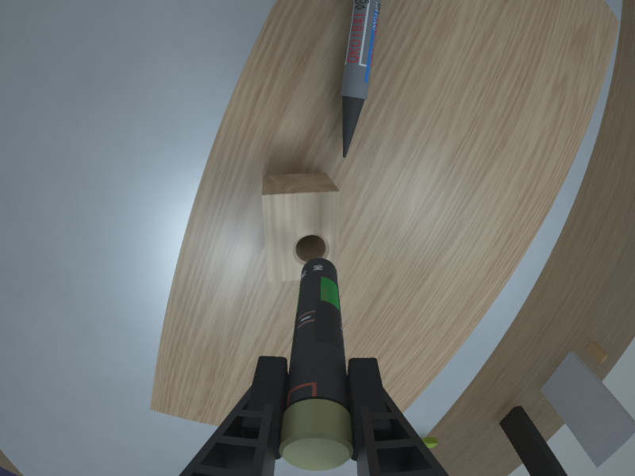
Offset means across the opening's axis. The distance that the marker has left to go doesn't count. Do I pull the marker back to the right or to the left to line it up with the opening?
left
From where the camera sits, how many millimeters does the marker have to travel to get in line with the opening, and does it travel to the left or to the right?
3 mm, to the left
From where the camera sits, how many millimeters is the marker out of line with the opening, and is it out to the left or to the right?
3 mm, to the right
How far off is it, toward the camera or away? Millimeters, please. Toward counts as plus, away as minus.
-1 mm
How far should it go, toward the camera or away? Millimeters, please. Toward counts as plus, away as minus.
+1 mm
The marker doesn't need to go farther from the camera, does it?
No, it doesn't.
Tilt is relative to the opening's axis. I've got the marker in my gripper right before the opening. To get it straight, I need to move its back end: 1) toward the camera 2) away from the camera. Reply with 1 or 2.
2
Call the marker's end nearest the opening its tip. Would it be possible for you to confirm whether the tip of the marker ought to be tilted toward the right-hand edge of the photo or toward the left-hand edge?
It ought to be tilted toward the left-hand edge.
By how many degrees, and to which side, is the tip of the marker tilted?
7° to the right
